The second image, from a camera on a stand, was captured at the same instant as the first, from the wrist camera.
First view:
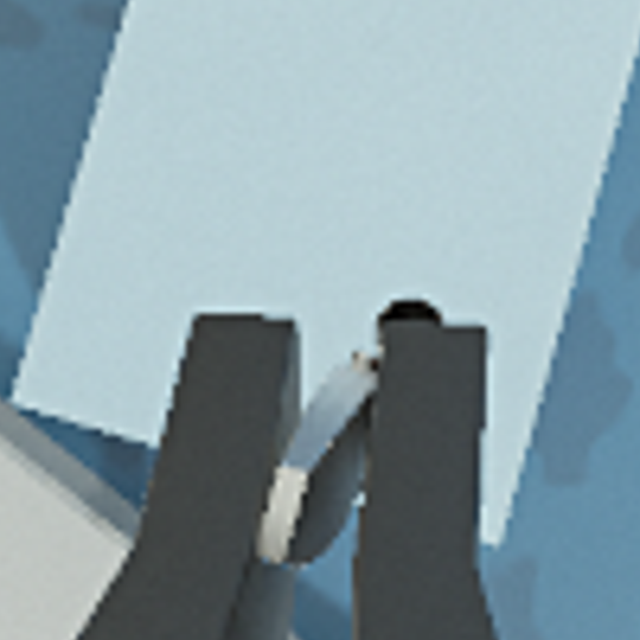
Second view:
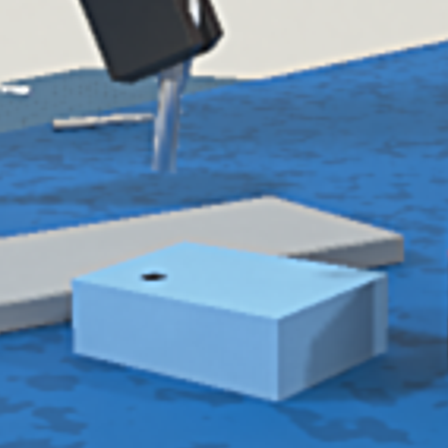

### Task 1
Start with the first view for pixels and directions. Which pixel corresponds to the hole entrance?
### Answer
(410, 335)
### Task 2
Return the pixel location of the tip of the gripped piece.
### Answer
(413, 365)
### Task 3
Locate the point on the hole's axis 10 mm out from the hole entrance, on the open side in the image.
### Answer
(398, 374)
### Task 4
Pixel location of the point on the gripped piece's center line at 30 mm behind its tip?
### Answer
(311, 479)
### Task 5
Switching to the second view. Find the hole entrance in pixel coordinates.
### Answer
(153, 277)
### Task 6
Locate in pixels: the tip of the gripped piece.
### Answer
(163, 170)
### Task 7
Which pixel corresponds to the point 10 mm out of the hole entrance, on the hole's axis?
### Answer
(151, 225)
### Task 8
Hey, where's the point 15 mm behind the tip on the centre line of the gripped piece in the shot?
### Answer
(171, 88)
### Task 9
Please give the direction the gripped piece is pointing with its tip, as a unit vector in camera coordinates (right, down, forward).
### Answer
[-0.05, 0.97, 0.22]
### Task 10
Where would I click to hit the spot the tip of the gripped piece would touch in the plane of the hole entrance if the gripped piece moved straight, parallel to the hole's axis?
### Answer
(166, 280)
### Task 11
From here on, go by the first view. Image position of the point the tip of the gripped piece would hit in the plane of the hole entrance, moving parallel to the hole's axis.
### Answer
(436, 284)
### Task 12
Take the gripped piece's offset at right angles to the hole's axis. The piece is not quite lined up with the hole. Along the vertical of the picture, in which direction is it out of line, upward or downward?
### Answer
Upward
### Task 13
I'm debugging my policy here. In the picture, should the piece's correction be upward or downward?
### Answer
Downward
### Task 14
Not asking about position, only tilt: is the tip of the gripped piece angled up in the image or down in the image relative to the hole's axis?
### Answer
Down
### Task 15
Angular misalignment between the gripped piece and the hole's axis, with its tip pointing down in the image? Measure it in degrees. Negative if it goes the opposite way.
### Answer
+5
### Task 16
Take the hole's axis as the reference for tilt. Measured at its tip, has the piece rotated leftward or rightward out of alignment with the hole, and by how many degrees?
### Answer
Rightward, 5°
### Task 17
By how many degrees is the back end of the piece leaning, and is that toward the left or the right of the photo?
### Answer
5°, toward the left.
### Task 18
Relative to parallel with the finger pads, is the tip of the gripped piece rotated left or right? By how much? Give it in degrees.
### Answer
Right, 6 degrees
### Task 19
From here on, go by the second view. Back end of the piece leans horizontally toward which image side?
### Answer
Right
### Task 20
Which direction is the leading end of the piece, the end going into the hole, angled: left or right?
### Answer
left
